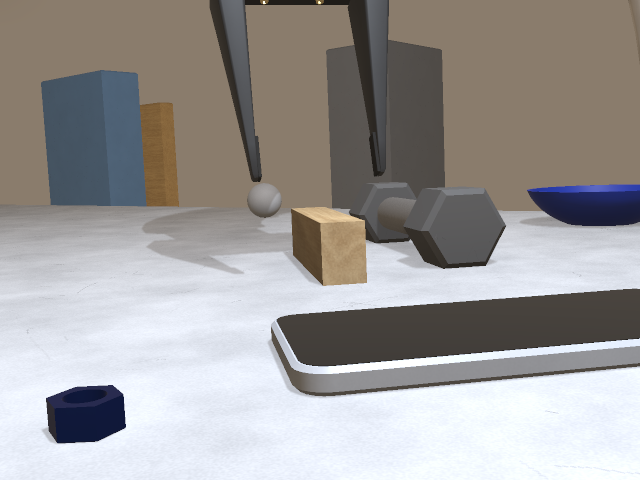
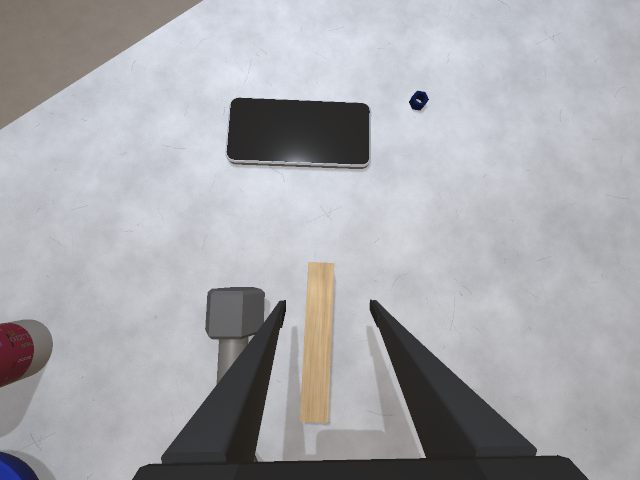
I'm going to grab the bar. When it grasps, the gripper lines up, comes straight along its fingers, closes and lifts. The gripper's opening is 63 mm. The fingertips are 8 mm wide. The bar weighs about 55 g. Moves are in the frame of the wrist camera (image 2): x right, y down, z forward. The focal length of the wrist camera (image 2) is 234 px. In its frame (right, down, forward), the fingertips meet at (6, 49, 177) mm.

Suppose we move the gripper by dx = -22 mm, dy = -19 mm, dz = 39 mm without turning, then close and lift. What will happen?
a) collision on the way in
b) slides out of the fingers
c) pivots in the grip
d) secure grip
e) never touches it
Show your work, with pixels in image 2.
Open fingertips: (268, 272) and (336, 272)
Their height above the table: 17 mm
Way in: clear.
The fingers overlap it by 17 mm from their tips.
Width at the pads: 23 mm
Once gripped, the pads press on it head-on.
Weight: about 55 g
Center of mass: (317, 333)
The pads can hold that.
Answer: d
